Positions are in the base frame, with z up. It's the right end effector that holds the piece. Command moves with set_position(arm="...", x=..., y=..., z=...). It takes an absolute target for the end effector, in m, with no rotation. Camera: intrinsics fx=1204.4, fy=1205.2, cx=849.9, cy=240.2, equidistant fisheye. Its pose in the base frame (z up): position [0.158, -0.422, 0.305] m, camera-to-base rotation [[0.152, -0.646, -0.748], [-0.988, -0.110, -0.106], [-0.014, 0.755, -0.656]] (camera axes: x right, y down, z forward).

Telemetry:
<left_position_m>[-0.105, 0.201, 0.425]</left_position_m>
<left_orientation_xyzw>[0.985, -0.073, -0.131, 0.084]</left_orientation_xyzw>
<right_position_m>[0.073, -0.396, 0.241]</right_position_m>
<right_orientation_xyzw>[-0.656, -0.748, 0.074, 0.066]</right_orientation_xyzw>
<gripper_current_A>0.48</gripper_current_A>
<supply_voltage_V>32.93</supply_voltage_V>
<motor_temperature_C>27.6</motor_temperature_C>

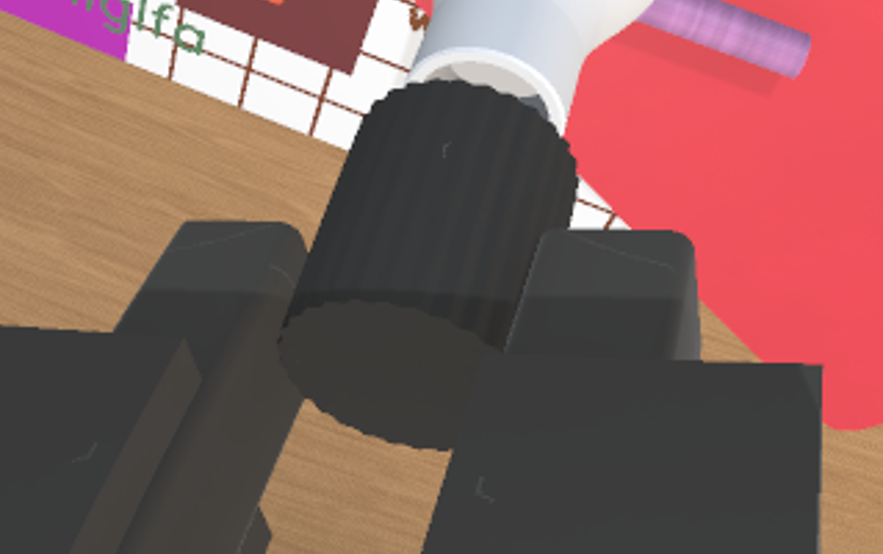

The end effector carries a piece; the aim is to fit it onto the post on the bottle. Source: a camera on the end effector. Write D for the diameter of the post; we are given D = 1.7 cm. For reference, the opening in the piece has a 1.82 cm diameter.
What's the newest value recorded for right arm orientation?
[-0.656, -0.748, 0.074, 0.066]

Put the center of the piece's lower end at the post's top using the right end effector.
set_position(arm="right", x=0.073, y=-0.396, z=0.234)

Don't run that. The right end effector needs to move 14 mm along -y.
set_position(arm="right", x=0.073, y=-0.410, z=0.241)
